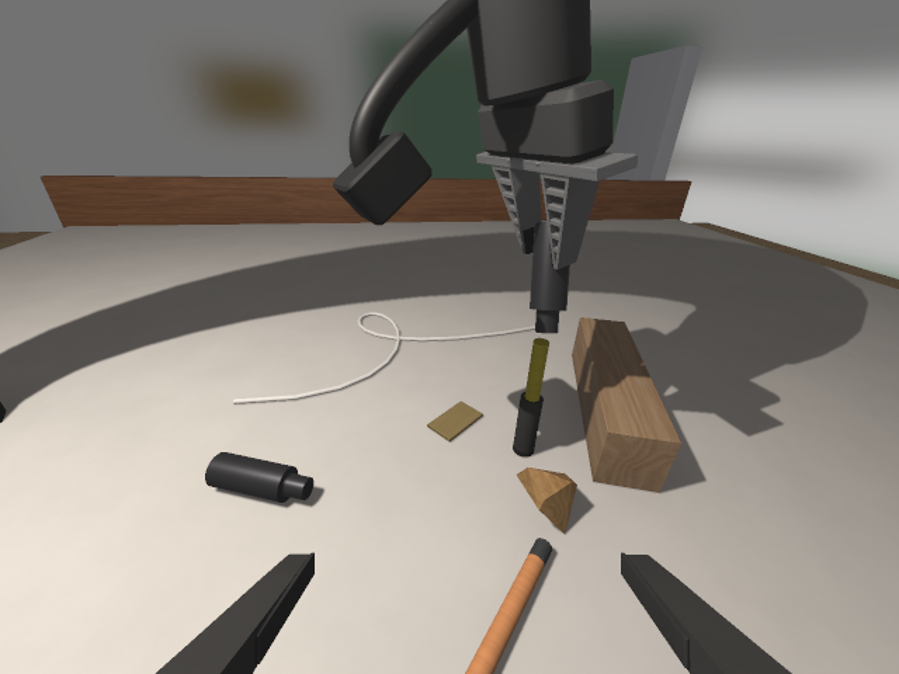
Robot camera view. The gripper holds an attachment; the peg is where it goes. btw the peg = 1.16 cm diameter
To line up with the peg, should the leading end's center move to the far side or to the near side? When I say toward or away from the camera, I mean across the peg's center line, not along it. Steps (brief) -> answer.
Leading end at (546, 332), peg at (541, 341)
Gap along the axis ≈ 10.3 mm
Pushed straight on, it lands at (544, 345)
Its miss has a component of 2.8 px to the near side
Scale that way ≈ 0.67 px/mm
Offset = 2.8 / 0.67 = 4.2 mm
Final answer: Far side
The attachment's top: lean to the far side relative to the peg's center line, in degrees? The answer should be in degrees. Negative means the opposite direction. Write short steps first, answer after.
If it were straight, the attachment would be seen about 63° from end-on
It's seen about 85° from end-on
Its top leans 85 - 63 = 22° to the far side, so its leading end points to the near side
Final answer: +22
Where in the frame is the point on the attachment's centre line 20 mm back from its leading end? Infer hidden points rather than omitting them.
(548, 303)
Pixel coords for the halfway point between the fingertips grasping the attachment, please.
(547, 257)
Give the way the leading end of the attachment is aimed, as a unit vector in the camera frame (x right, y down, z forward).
[-0.04, 0.99, 0.12]
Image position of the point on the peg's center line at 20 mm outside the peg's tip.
(545, 317)
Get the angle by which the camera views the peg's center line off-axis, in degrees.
61
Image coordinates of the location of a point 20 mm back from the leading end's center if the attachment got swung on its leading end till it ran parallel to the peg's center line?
(550, 306)
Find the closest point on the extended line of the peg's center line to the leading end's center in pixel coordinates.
(543, 329)
